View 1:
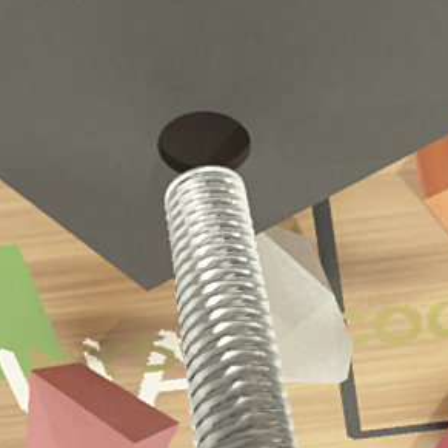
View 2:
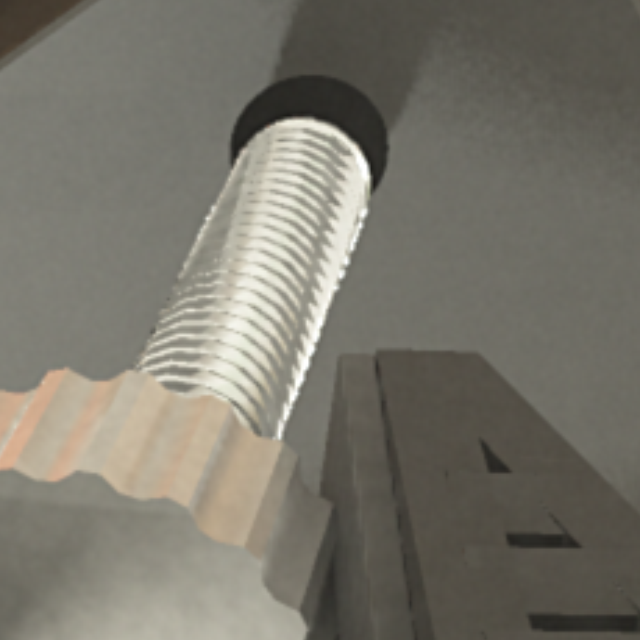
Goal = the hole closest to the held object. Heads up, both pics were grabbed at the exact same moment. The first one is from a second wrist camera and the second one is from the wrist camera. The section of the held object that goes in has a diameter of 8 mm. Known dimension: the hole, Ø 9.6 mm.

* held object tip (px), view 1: (204, 191)
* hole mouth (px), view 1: (204, 145)
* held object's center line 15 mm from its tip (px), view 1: (227, 331)
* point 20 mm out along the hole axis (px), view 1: (194, 322)
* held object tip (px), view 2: (303, 182)
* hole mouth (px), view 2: (308, 152)
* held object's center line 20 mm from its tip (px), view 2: (225, 359)
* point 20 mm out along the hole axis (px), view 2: (297, 336)
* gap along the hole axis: 5.2 mm
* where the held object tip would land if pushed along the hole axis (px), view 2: (306, 139)
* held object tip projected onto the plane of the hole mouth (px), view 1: (206, 151)
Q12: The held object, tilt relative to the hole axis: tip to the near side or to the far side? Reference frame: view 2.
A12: far side
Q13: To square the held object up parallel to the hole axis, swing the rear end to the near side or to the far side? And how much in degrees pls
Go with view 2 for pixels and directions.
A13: far side, 3 degrees
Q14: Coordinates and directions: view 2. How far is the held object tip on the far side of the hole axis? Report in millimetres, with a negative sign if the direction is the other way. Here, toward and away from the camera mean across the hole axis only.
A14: -0.8
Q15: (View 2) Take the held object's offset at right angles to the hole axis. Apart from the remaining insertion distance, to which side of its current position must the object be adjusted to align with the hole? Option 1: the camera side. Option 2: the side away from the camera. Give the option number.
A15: 2
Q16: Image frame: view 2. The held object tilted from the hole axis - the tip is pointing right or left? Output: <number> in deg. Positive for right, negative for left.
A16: +10
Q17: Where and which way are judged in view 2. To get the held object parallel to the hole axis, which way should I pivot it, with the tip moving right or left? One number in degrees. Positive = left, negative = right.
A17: +10
